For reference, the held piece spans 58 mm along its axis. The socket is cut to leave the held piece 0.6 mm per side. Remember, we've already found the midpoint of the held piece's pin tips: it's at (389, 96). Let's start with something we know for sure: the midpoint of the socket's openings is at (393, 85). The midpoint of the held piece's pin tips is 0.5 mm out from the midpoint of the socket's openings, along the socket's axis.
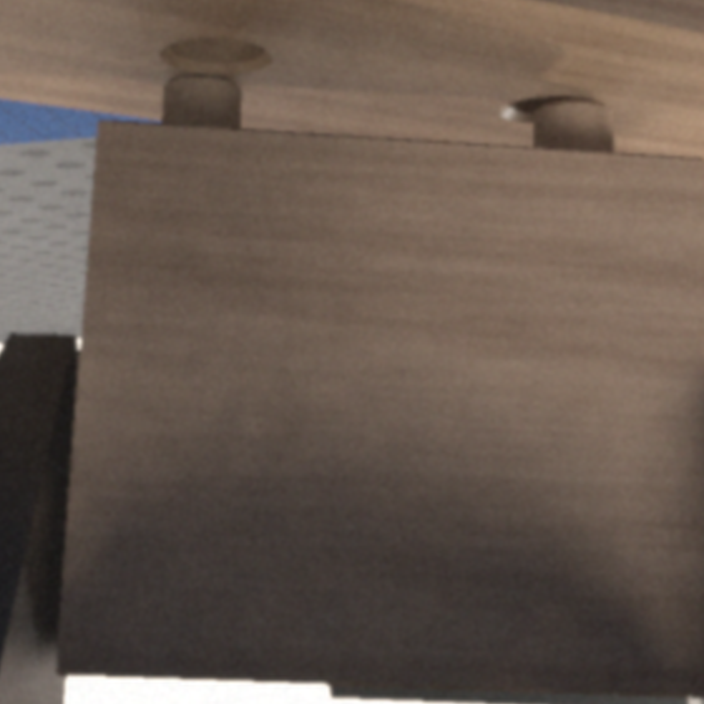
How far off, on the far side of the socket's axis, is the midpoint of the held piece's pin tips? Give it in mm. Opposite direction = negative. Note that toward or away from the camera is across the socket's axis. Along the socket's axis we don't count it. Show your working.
Leading end at (389, 96), socket at (393, 85)
Gap along the axis ≈ 0.5 mm
Pushed straight in, it lands at (389, 92)
Its miss has a component of 6.9 px away from the camera
Scale that way ≈ 2.75 px/mm
Offset = 6.9 / 2.75 = 2.5 mm
Answer: 2.5

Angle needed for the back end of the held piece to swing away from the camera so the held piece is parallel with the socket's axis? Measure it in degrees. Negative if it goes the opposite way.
0

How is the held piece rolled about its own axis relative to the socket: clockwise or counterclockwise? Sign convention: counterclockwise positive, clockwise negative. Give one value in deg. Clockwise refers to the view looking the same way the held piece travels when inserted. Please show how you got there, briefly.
Across its leading end, its midline runs from (165, 81) to (608, 110)
Matched to the socket, that would run from (178, 61) to (574, 126)
So it's rolled about 17° counterclockwise
Answer: 17

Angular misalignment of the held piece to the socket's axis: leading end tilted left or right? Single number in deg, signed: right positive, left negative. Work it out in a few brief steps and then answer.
Leading end at (389, 96)
50 mm back along its center line: (384, 586)
If it were straight, that would be at (391, 587)
The difference has a component of 7.6 px left
At about 10.34 px/mm, that's 7.6 / 10.34 = 0.7 mm
Its back end leans asin(0.7 / 50) = 1° that way, so its leading end points right
Answer: 1

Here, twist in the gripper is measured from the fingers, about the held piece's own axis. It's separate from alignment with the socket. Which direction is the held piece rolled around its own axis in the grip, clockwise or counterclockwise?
Clockwise
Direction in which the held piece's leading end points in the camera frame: [0.05, -0.97, 0.26]
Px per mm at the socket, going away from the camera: 2.8
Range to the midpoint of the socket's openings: 12.9 cm
